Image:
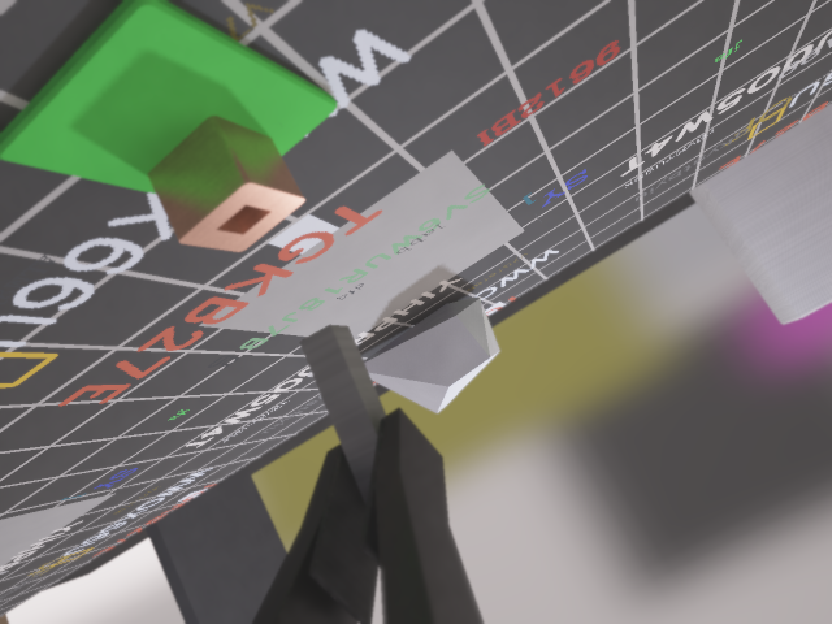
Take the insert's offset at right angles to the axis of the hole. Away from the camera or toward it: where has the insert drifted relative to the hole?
Away from it
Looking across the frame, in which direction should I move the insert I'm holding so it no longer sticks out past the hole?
To the left.
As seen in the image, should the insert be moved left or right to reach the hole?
Left
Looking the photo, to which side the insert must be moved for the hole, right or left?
Left
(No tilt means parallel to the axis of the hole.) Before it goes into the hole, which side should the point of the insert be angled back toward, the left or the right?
It should be angled back toward the left.
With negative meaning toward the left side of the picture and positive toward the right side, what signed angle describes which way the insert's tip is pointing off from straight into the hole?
+5°
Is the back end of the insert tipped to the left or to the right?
left
